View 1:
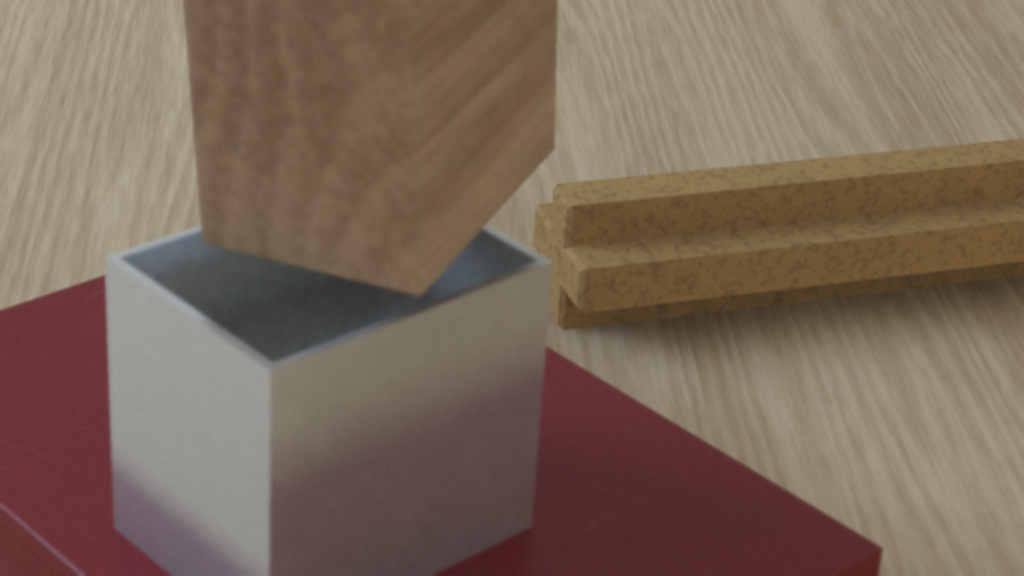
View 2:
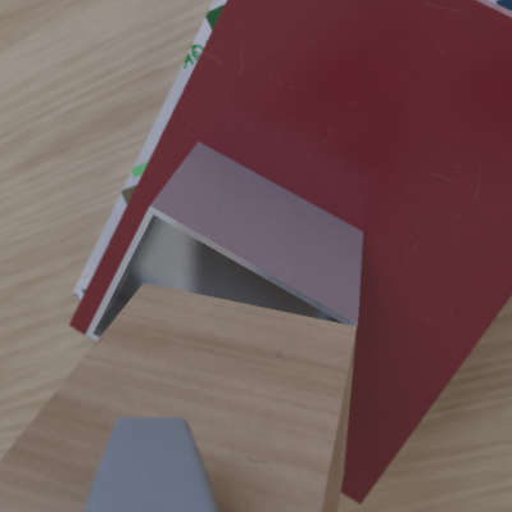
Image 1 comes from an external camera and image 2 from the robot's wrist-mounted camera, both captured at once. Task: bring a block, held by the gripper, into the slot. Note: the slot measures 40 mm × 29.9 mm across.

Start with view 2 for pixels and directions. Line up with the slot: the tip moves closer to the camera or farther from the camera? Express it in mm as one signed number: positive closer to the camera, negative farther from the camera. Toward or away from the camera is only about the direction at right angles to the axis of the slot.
1.9

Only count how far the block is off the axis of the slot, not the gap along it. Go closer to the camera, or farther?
Closer.
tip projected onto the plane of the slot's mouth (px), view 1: x=383, y=243
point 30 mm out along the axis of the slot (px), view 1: x=336, y=25
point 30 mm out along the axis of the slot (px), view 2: x=171, y=437
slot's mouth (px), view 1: x=331, y=258
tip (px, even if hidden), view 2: x=241, y=374
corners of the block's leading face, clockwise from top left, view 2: x=146, y=284, x=353, y=327, x=341, y=468, x=142, y=415
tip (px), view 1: x=385, y=196
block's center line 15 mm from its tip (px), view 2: x=219, y=425
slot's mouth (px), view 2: x=213, y=330

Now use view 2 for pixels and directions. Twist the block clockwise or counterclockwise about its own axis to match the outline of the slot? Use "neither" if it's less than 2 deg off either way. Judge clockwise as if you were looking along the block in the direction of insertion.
clockwise

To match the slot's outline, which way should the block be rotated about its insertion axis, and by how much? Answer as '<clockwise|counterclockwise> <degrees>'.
clockwise 24

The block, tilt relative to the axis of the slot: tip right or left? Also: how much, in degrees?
4 deg right

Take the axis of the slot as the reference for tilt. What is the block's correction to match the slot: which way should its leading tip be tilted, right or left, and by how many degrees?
Left, 4 degrees
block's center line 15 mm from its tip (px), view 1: x=382, y=84
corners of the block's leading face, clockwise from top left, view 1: x=208, y=244, x=356, y=111, x=549, y=152, x=419, y=296
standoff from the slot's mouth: 6.4 mm

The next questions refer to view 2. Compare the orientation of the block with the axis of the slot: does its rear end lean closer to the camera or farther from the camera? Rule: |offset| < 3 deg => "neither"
neither
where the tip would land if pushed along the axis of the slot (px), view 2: x=247, y=354

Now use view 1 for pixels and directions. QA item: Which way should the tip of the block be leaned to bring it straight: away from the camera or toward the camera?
The tip should be leaned 2° toward the camera.

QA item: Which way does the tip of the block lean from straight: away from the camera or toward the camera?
The tip leans 2° away from the camera.

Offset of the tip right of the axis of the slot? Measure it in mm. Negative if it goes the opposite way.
6.3
